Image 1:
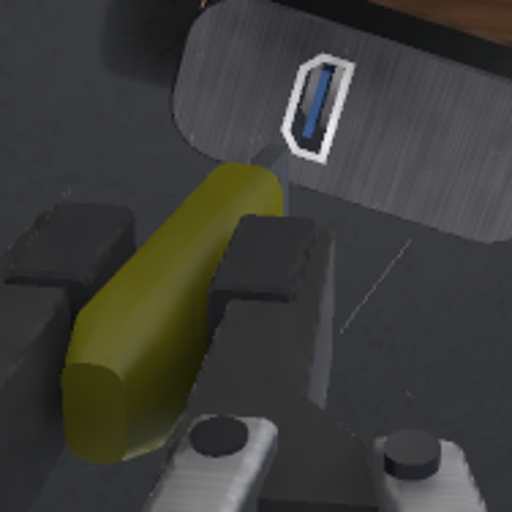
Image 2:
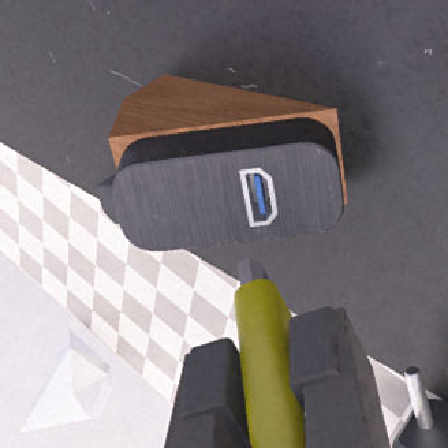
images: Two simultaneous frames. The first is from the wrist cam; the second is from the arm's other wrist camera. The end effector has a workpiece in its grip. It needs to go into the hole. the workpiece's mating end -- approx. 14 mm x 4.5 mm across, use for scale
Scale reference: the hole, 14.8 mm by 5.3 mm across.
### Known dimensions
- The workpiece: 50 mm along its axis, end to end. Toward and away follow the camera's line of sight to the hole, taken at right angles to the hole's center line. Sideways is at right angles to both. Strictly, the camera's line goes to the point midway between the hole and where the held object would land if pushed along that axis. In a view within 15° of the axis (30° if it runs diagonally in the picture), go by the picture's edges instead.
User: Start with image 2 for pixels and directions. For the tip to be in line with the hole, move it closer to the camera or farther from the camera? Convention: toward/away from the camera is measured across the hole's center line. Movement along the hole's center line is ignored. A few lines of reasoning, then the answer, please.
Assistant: Image 2: tip at (259, 281), hole at (259, 197)
Image 1: tip at (272, 193), hole at (315, 106)
Let g be the gap along the axis, d the offset away from image 2's camera, and s the offset to the right in image 2
s ≈ 0.1 mm
In image 2 it looks 17.9 mm out along the axis: 0.55 g + 0.83 d = 17.9
In image 1 it looks 12.3 mm out along the axis: 0.42 g - 0.91 d - 0.01 s = 12.3
Solving: g = 31.2 mm, d = 0.9 mm
Answer: Closer
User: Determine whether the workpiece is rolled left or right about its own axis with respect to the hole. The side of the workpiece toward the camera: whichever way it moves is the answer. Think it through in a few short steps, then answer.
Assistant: Across its tip, its midline runs from (249, 285) to (268, 277)
Matched to the hole, that would run from (249, 283) to (269, 279)
So it's rolled about 15° left
Answer: Left
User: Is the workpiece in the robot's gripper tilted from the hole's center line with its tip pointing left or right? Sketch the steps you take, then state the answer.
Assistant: Tip at (259, 281)
30 mm back along its center line: (277, 388)
If it were straight, that would be at (258, 392)
The difference has a component of 19.2 px right
At about 5.58 px/mm, that's 19.2 / 5.58 = 3.4 mm
Its back end leans asin(3.4 / 30) = 7° that way, so its tip points left
Answer: Left
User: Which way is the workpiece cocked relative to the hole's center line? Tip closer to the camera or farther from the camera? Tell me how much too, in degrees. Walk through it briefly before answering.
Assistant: If it were straight, the workpiece would be seen about 40° from end-on
It's seen about 39° from end-on
Its back end leans 40 - 39 = 1° closer to the camera, so its tip points farther from the camera
Answer: Farther, 1 degree
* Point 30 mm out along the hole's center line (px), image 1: (272, 195)
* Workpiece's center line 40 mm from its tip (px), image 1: (139, 358)
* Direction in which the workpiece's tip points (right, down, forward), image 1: [0.17, -0.34, 0.93]
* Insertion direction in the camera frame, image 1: [0.05, -0.37, 0.93]
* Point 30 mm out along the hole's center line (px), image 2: (259, 275)
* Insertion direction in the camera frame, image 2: [0.01, -0.42, 0.91]
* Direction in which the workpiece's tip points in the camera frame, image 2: [-0.10, -0.39, 0.91]
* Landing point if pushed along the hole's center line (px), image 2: (259, 199)
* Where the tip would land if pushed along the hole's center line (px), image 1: (316, 102)
